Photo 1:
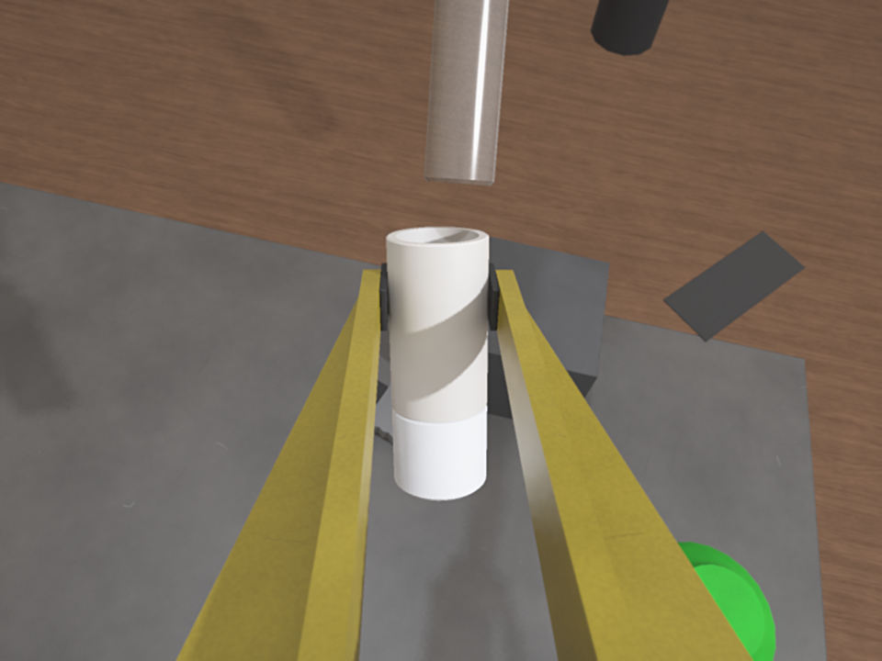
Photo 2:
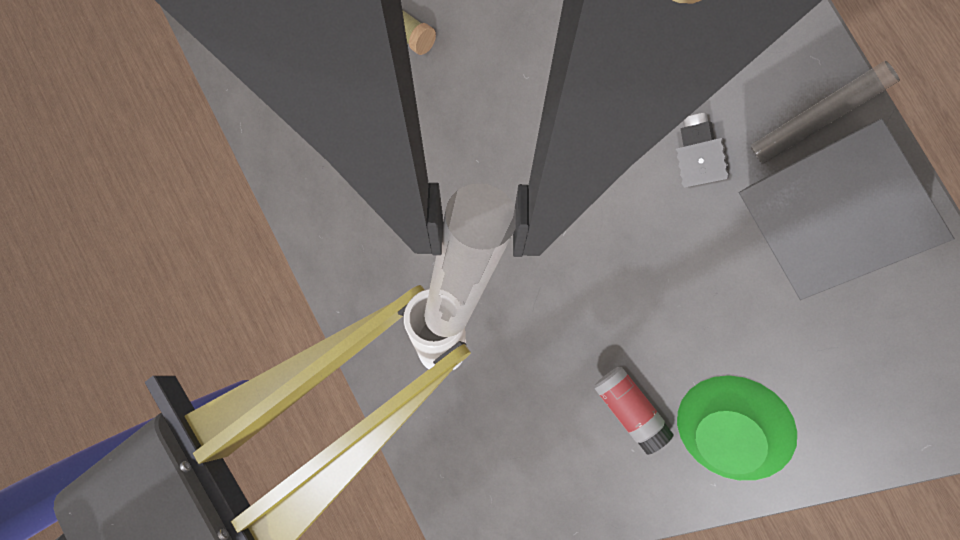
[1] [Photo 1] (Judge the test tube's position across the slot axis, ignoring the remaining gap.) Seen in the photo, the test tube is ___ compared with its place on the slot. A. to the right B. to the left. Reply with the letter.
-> A
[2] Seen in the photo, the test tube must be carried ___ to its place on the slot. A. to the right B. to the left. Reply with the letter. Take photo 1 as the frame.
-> B
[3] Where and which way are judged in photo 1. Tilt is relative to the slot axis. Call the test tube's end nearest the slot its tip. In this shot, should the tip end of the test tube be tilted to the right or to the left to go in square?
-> It should be tilted to the right.
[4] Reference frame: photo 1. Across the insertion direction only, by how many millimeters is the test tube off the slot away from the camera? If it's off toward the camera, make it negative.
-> +3.3 mm
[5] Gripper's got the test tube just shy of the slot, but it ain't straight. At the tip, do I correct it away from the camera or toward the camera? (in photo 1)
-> Away
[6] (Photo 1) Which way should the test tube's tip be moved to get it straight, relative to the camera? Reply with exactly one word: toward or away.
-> away
